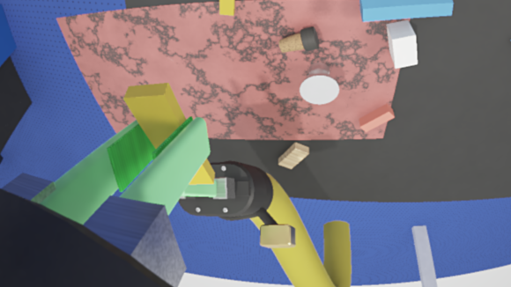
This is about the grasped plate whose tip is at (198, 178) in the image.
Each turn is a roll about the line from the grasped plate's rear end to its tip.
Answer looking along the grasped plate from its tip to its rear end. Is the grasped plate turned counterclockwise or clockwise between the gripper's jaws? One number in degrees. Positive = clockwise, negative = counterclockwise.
7
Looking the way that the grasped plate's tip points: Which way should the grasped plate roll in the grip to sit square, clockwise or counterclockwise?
clockwise
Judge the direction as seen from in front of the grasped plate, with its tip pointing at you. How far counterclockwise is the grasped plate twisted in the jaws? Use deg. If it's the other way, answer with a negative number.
-7
